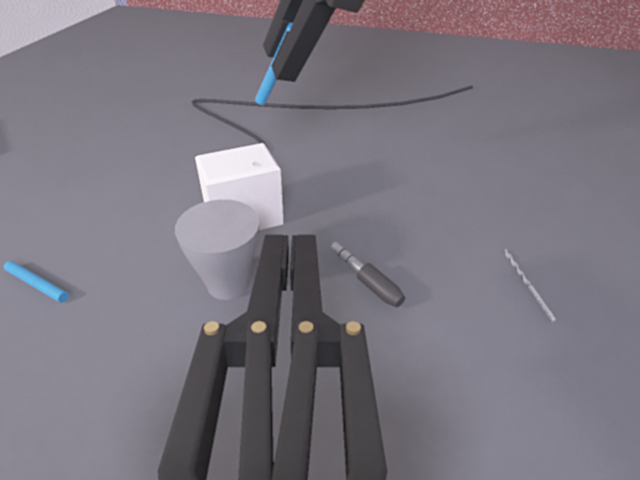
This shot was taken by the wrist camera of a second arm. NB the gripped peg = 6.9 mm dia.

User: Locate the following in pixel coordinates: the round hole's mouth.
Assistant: (257, 163)
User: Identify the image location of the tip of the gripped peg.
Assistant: (260, 100)
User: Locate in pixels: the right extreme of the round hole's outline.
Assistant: (263, 163)
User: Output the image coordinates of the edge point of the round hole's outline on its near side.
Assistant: (257, 166)
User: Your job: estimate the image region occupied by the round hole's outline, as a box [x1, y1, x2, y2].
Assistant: [252, 160, 263, 166]
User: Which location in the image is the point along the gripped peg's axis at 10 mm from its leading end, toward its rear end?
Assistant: (266, 88)
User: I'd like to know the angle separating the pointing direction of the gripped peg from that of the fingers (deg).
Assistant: 0 deg
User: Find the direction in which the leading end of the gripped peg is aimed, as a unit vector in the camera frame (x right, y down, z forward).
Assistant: [-0.43, 0.49, 0.76]
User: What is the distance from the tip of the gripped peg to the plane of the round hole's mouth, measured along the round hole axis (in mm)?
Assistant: 37.8 mm
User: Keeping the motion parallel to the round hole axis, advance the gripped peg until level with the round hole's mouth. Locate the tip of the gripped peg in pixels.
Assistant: (264, 154)
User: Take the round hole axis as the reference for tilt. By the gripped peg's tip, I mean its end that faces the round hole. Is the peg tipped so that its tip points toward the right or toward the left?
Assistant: Its tip points toward the left.
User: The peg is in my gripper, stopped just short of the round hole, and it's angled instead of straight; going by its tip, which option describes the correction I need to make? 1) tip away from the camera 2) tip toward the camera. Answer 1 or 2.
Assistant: 2
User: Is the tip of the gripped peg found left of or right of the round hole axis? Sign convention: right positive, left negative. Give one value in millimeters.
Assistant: 5.3
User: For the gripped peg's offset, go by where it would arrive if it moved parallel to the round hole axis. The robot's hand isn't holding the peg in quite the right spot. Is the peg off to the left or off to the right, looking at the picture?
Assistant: It's off to the right.
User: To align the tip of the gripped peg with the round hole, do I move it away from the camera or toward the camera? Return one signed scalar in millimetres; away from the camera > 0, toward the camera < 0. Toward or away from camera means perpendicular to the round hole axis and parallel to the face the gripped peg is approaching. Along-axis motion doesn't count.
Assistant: -10.5
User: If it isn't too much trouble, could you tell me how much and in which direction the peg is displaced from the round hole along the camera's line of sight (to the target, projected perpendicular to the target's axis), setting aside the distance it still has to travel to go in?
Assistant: 10.5 mm away from the camera
